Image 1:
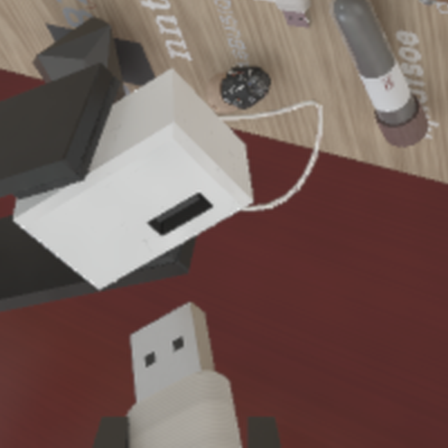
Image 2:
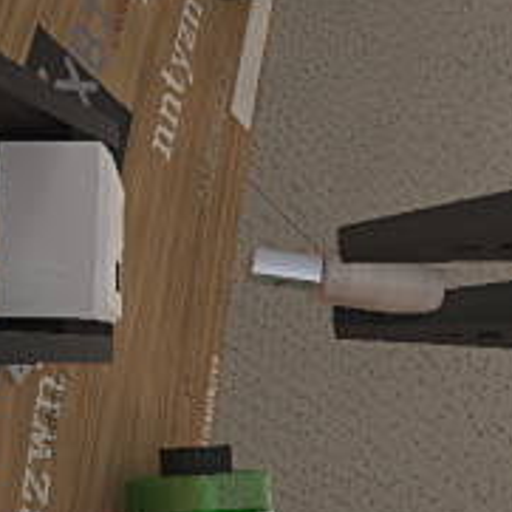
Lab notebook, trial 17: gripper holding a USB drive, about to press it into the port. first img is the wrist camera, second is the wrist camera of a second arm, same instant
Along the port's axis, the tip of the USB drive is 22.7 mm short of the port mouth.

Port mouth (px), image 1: (180,214)
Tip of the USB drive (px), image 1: (167,323)
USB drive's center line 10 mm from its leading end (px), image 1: (175,384)
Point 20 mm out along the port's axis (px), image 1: (184,309)
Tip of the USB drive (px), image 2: (248,265)
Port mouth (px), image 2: (118,277)
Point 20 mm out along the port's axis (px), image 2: (232,278)
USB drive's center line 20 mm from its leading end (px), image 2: (360,280)
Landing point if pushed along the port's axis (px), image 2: (117,264)
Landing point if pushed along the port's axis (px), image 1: (165,213)

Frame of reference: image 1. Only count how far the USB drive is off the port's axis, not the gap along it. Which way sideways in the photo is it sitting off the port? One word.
left

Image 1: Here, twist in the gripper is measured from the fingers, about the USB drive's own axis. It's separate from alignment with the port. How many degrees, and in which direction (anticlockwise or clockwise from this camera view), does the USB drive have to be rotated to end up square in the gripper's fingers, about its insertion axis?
31°, clockwise

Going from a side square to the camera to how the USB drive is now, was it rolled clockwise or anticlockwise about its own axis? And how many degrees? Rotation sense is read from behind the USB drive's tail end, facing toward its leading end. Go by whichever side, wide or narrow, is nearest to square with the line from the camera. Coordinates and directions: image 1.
28 degrees anticlockwise

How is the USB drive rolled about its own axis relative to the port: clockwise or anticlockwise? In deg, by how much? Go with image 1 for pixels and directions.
4 degrees clockwise

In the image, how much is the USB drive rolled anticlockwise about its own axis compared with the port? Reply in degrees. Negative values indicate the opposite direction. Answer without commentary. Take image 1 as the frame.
-4

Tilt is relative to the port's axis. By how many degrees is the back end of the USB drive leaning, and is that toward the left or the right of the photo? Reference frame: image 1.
6°, toward the right.

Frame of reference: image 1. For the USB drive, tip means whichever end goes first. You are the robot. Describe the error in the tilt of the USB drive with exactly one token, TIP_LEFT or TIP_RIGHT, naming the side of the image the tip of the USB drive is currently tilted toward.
TIP_LEFT

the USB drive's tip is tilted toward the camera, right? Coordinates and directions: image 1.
yes

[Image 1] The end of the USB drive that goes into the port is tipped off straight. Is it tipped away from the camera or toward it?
toward
